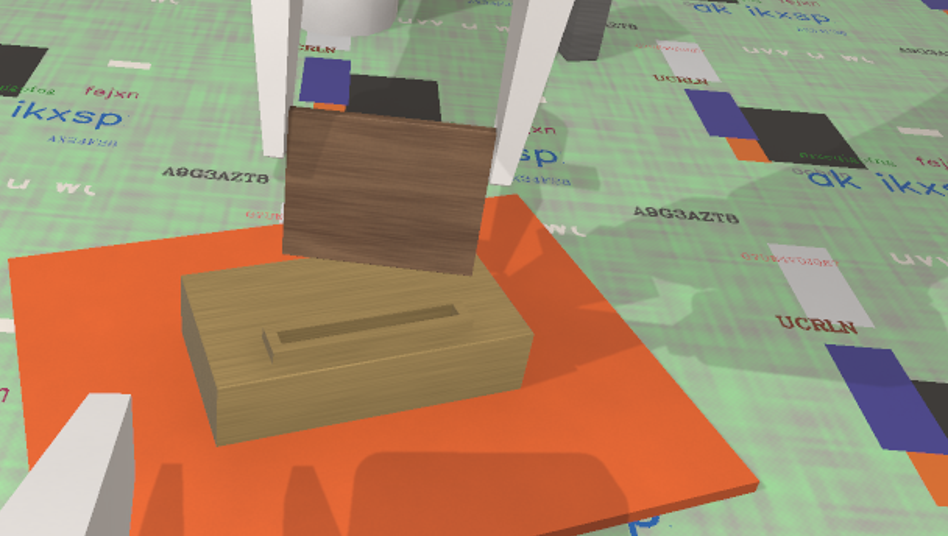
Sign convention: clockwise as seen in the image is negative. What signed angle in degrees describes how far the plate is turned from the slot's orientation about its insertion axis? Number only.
-25
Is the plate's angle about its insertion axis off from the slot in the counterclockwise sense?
No.
